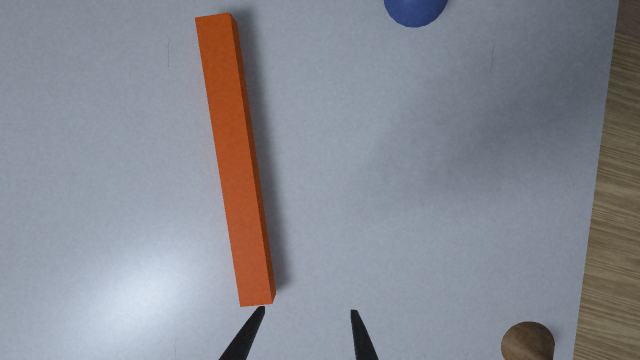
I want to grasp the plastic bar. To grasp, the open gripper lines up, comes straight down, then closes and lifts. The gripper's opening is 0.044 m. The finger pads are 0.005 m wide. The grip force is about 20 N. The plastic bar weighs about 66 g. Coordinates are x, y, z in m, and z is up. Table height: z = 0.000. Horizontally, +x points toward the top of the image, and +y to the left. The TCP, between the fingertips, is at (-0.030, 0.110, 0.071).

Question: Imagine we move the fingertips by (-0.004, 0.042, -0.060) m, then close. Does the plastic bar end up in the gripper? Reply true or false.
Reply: true

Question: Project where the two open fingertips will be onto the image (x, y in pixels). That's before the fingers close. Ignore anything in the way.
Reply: (228, 267) and (287, 269)

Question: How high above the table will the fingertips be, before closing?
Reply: 0.011 m

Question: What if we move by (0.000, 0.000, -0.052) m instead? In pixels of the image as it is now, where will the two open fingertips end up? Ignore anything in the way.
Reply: (282, 268) and (344, 270)

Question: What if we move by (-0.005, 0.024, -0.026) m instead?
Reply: (237, 292) and (308, 295)

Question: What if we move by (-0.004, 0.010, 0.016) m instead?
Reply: (235, 337) and (331, 341)

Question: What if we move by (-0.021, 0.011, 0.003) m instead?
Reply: (243, 351) and (328, 355)

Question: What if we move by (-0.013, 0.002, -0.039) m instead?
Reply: (276, 294) and (342, 297)

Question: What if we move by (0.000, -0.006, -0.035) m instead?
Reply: (287, 279) and (355, 281)

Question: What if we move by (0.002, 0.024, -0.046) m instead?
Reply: (246, 268) and (310, 270)

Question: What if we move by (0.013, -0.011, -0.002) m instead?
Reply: (286, 284) and (371, 287)
